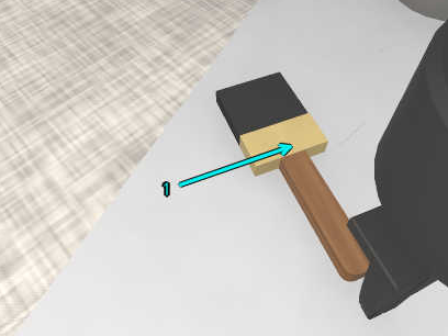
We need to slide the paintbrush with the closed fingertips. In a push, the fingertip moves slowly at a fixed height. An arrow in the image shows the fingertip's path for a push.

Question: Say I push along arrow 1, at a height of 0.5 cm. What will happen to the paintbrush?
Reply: It slides along with almost no turn.
